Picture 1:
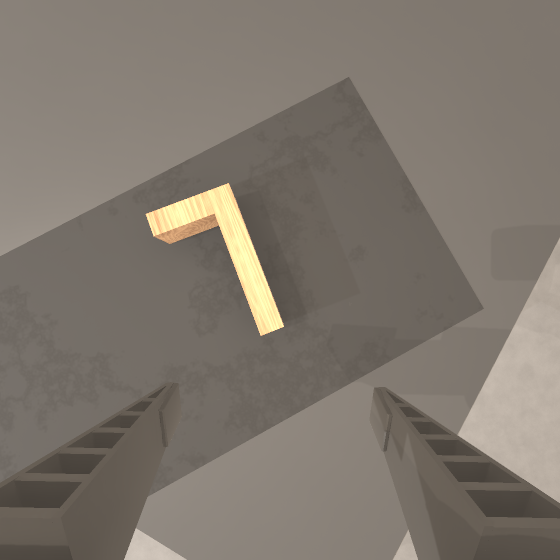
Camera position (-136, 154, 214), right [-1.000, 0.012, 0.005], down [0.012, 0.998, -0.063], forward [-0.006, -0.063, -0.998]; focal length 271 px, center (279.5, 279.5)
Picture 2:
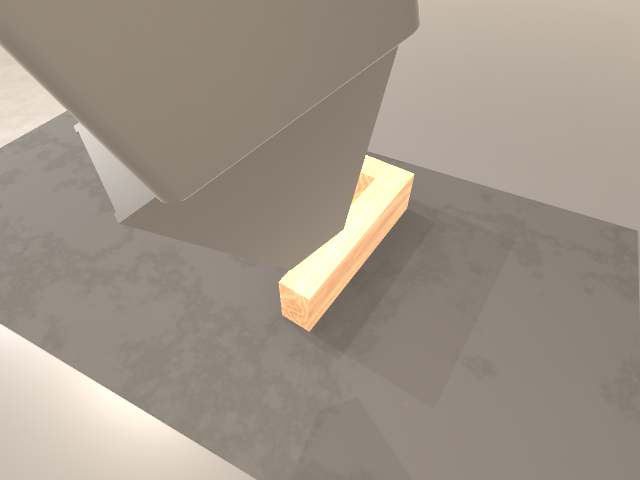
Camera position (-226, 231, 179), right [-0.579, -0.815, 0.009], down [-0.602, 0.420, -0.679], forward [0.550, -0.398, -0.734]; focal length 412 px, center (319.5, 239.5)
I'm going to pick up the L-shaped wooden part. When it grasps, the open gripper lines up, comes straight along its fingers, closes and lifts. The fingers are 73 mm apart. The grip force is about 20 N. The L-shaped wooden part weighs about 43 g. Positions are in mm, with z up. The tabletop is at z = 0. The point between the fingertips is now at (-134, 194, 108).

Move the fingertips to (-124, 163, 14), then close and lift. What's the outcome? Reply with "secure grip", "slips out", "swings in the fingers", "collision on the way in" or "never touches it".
secure grip

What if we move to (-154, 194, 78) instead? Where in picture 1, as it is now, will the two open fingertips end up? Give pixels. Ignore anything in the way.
(242, 376) and (389, 379)

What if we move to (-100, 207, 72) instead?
(137, 401) and (280, 404)

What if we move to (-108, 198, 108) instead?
(112, 411) and (304, 415)

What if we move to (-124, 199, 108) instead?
(154, 414) and (345, 418)
